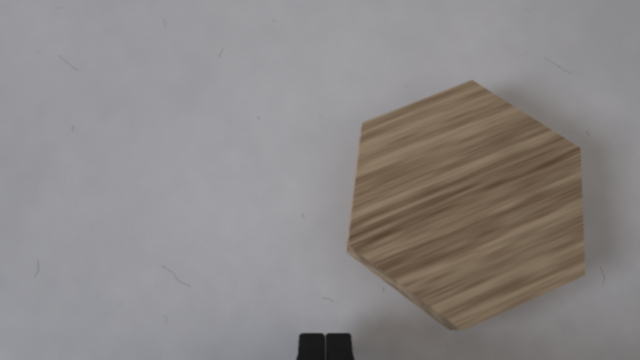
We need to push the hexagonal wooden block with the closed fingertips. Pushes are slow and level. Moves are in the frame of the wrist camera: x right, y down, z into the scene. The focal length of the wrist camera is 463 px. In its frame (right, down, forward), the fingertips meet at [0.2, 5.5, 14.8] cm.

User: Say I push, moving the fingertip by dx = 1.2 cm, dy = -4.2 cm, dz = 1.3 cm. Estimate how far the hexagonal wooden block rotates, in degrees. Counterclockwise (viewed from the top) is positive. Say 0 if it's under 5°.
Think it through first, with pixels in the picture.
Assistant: The push goes from [325, 351] to [358, 215].
In the picture, it goes mostly up.
The center of mass is at [460, 201].
The push's line passes left of the center of mass.
Pushing up, left of the center of mass, turns it clockwise.
Answer: -18
